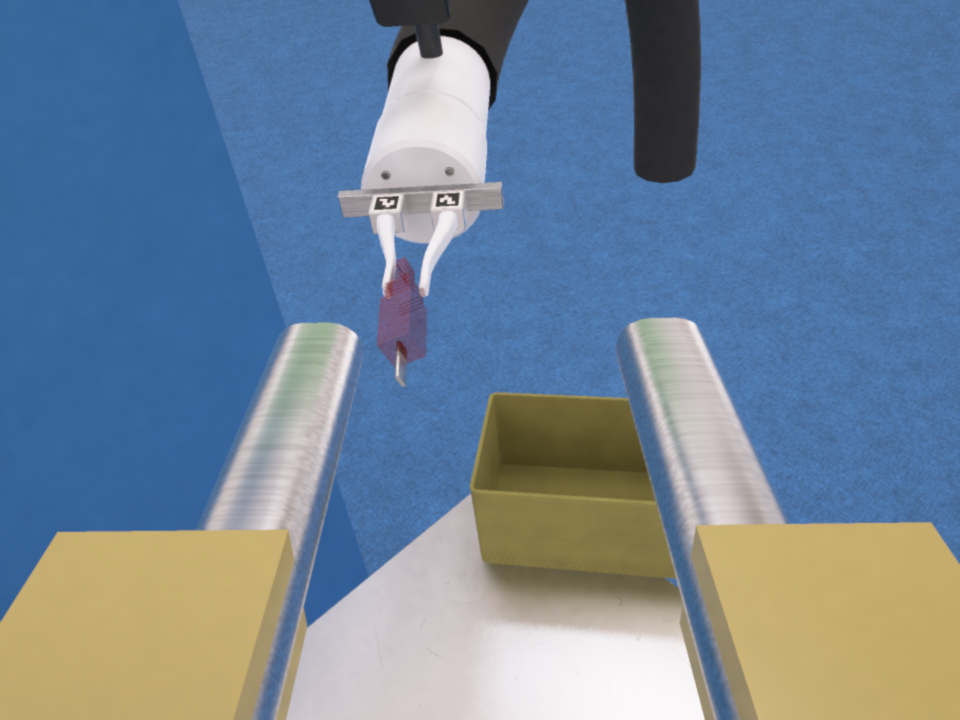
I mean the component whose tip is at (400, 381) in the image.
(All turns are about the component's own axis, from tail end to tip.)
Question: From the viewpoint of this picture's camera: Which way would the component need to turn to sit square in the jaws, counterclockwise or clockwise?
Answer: Clockwise

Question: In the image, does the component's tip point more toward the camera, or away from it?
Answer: Toward
